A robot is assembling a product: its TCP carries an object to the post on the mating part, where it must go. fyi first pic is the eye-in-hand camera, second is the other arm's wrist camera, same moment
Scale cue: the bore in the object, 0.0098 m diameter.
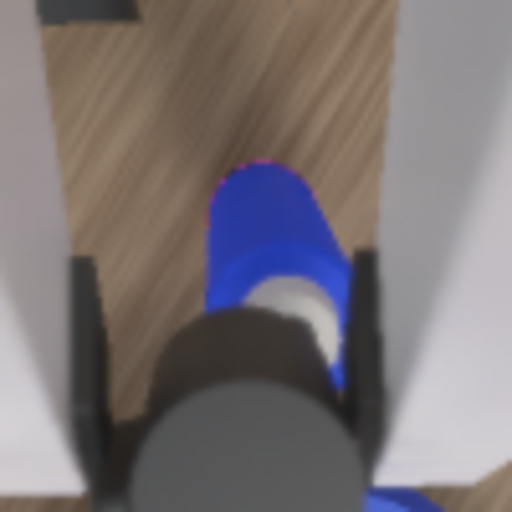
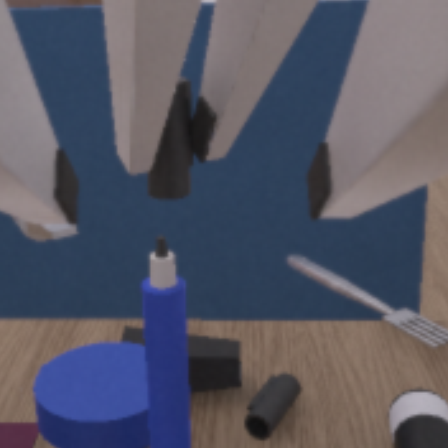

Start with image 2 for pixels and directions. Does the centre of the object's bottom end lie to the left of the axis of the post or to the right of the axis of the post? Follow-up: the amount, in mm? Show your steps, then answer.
Leading end at (169, 193), post at (161, 237)
Gap along the axis ≈ 13.4 mm
Pushed straight on, it lands at (171, 233)
Its miss has a component of 10.3 px to the right
Scale that way ≈ 3.21 px/mm
Offset = 10.3 / 3.21 = 3.2 mm
Answer: 3.2 mm right
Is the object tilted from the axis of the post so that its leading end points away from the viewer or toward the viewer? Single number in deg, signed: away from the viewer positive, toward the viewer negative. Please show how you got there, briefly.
If it were straight, the object would be seen about 71° from end-on
It's seen about 71° from end-on
Its back end leans 71 - 71 = 0°
Answer: 0
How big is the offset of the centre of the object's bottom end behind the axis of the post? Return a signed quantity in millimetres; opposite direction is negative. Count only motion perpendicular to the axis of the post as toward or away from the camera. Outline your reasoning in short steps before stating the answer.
Leading end at (169, 193), post at (161, 237)
Gap along the axis ≈ 13.4 mm
Pushed straight on, it lands at (171, 233)
Its miss has a component of 3.4 px away from the viewer
Scale that way ≈ 1.23 px/mm
Offset = 3.4 / 1.23 = 2.8 mm
Answer: 2.8
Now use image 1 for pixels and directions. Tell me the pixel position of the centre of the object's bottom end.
(242, 396)
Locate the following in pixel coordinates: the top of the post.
(293, 352)
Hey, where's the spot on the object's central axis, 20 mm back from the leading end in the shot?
(245, 448)
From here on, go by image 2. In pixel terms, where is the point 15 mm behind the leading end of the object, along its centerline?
(167, 146)
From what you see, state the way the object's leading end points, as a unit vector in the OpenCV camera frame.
[0.03, 0.96, 0.29]
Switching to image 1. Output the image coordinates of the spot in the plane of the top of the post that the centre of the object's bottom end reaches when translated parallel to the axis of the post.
(240, 368)
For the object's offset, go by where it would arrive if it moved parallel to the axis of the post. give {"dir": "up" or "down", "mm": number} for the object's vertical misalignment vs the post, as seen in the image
{"dir": "down", "mm": 1.2}
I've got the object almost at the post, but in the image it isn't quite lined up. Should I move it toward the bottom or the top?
top
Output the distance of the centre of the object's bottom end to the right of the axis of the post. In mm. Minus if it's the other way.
-4.1
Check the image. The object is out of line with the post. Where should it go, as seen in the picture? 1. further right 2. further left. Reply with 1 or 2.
1
